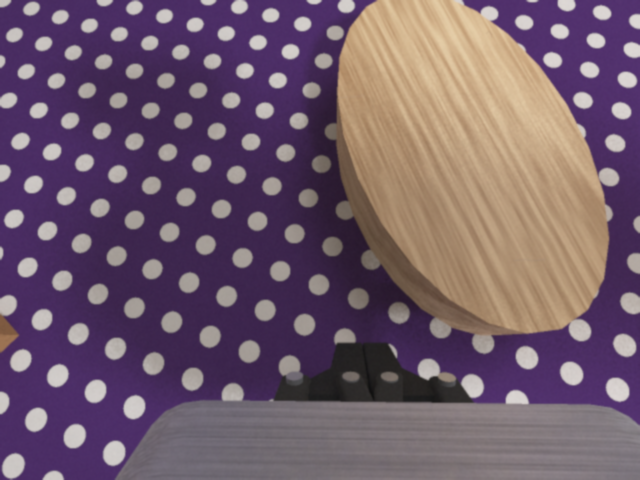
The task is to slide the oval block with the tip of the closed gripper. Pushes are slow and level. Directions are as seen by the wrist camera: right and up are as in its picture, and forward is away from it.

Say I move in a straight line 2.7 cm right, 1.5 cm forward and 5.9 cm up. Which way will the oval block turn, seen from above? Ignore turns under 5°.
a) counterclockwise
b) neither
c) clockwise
b

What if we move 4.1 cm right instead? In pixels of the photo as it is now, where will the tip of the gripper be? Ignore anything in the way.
(483, 363)

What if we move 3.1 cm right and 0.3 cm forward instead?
(449, 360)
